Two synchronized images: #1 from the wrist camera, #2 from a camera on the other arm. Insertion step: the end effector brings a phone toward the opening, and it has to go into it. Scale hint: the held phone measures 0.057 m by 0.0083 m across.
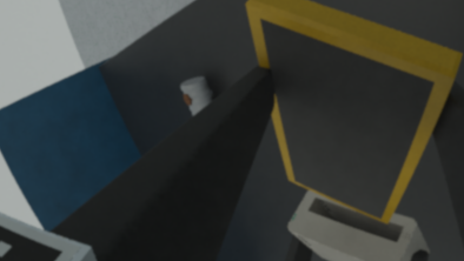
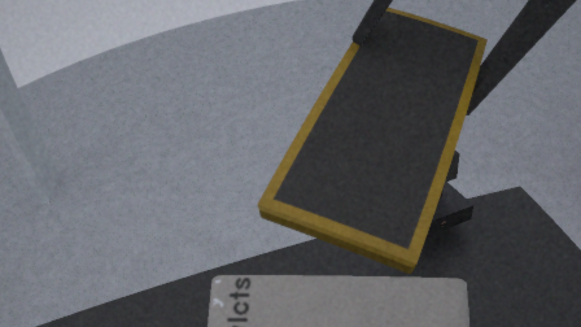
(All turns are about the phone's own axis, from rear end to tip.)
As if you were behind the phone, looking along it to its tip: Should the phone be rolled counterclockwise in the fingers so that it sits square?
Yes
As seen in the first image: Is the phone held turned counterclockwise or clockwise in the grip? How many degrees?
22° clockwise
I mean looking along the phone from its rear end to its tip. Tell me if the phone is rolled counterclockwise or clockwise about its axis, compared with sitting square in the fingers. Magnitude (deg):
22° clockwise
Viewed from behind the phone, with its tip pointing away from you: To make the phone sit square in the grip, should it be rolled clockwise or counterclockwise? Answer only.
Counterclockwise
